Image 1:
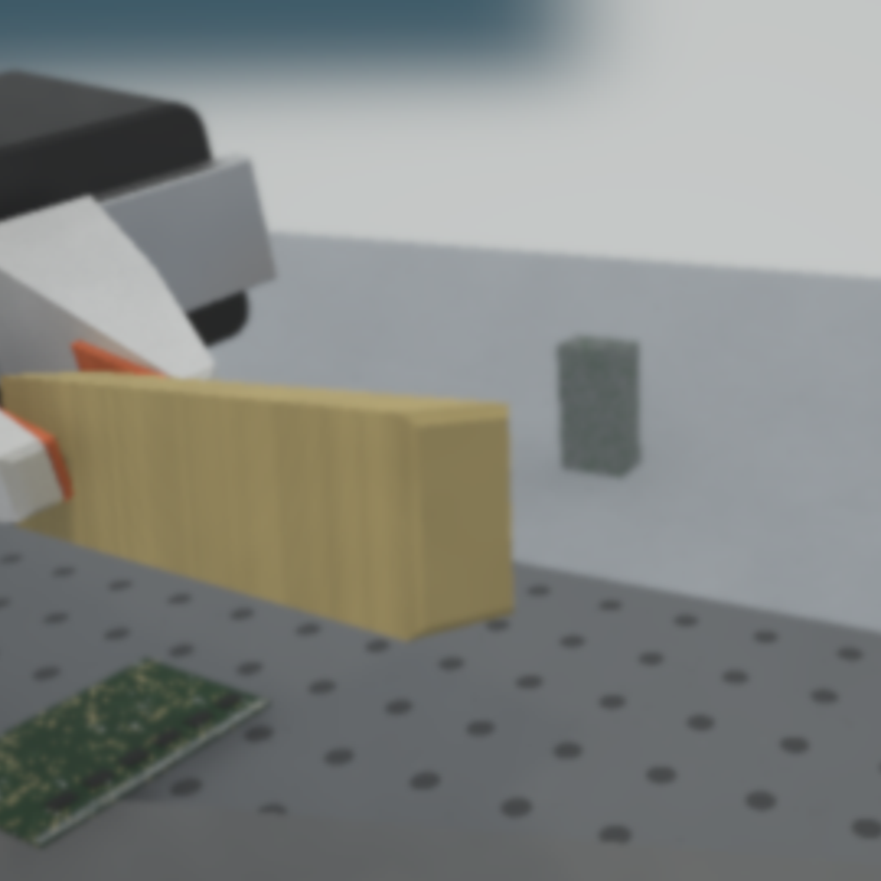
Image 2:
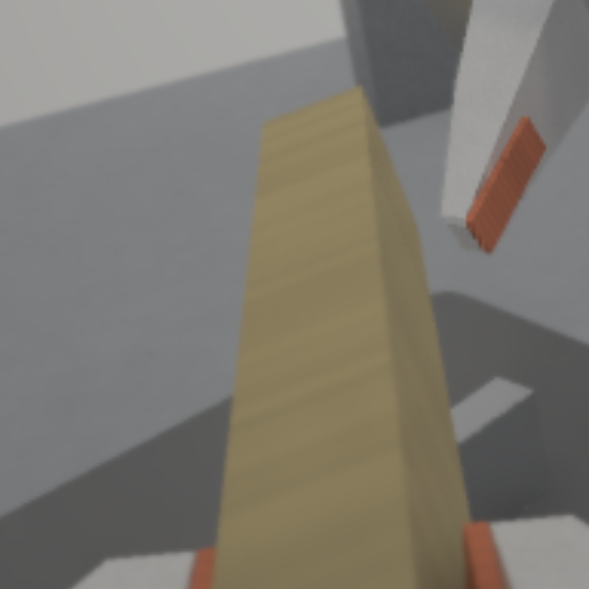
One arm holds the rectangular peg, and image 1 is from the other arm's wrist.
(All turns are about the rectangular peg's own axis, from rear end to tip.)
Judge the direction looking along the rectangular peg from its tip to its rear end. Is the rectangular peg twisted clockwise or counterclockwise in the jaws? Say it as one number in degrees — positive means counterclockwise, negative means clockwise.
-18.9
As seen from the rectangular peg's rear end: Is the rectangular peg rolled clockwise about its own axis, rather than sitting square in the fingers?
no
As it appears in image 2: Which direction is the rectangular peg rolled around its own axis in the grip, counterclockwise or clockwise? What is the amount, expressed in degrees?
counterclockwise, 18.9 deg
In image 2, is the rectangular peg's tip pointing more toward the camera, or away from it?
away
